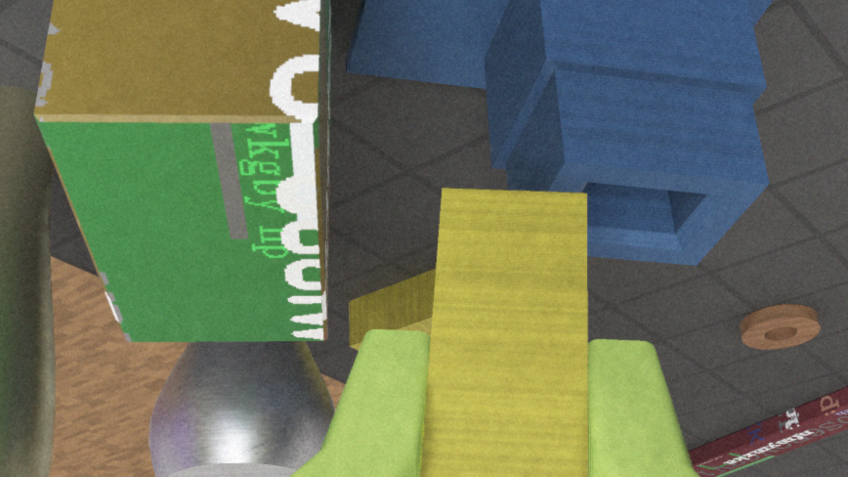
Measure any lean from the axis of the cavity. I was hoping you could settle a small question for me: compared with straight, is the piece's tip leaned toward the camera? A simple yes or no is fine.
No
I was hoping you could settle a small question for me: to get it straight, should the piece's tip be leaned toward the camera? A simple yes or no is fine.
Yes
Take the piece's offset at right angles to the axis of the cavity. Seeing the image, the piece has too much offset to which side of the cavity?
The left
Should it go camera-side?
No.
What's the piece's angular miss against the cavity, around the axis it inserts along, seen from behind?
15 degrees counterclockwise
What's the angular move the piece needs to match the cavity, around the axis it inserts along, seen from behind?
15 degrees clockwise
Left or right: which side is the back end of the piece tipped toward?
Left
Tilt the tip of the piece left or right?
Left
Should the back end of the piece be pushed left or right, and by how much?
Right, 6°
